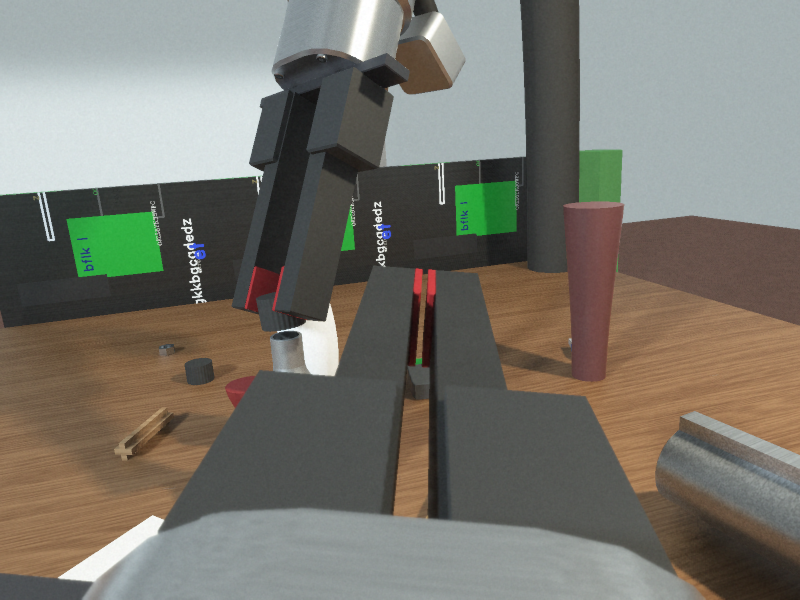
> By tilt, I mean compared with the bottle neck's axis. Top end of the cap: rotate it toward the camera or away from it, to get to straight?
Toward

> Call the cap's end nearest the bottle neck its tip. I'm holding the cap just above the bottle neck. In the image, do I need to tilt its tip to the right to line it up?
No

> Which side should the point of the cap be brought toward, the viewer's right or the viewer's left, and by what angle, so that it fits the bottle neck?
The viewer's left, 4°

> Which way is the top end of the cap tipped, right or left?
It's tipped left.
